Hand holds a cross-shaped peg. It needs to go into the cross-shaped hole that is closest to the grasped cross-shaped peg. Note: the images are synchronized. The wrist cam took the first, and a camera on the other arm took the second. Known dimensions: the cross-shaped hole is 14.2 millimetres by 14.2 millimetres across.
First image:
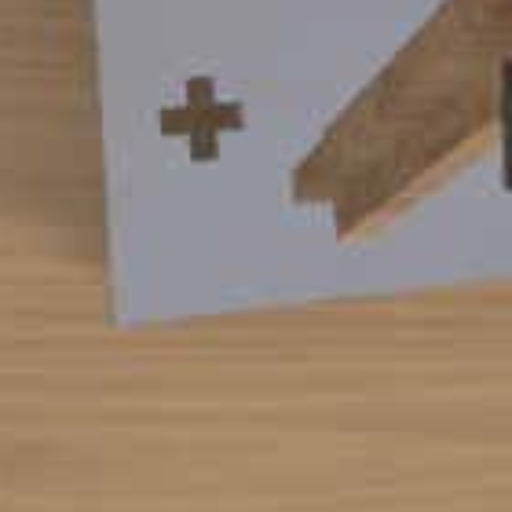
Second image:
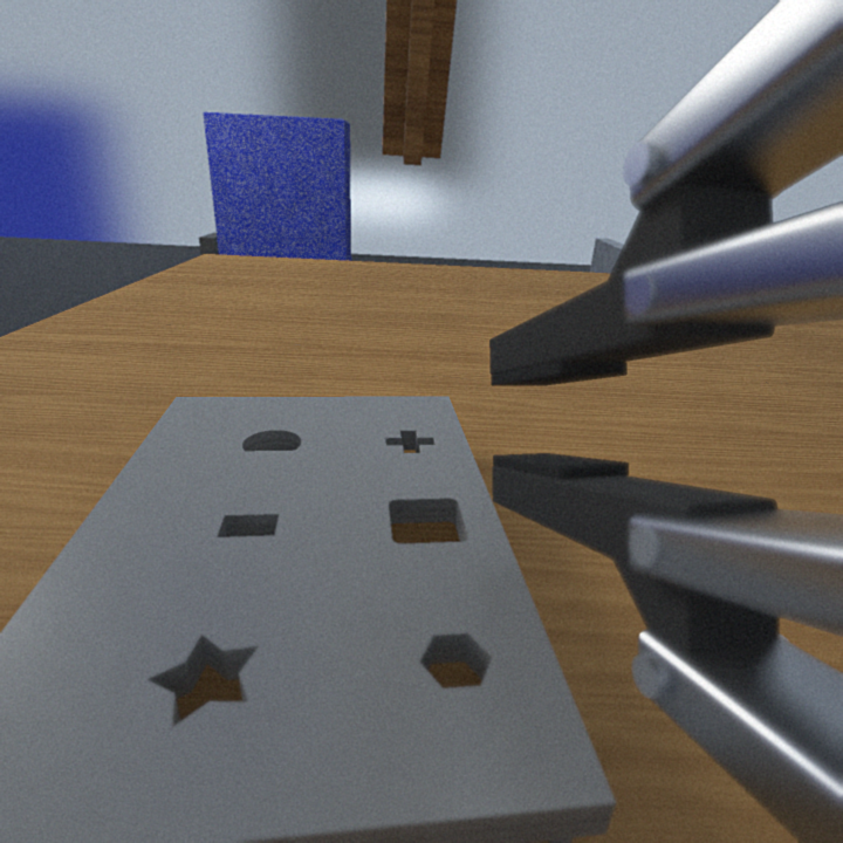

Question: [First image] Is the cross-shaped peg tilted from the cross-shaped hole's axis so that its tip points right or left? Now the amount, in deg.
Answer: 1.1° right
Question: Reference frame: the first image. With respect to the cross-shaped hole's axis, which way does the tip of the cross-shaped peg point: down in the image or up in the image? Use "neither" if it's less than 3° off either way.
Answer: Down
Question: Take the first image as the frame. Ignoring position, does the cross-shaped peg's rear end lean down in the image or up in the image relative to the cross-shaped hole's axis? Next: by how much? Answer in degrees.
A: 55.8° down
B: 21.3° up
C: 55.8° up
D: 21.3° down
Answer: B
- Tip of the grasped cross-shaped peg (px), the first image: [345, 184]
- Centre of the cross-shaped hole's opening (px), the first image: [201, 118]
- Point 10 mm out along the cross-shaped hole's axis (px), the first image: [213, 125]
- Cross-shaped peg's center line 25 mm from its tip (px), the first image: [405, 130]
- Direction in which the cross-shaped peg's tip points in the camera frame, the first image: [-0.23, 0.36, 0.90]
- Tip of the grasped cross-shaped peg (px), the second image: [411, 153]
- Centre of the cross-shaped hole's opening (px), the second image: [410, 441]
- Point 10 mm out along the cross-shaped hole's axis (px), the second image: [411, 409]
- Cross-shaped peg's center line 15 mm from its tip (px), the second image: [416, 79]
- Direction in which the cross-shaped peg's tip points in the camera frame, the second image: [-0.08, 0.68, 0.73]
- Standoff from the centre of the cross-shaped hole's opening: 74.9 mm
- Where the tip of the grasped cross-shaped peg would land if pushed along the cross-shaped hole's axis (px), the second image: [401, 440]
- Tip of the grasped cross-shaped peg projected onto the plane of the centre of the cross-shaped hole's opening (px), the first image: [216, 120]
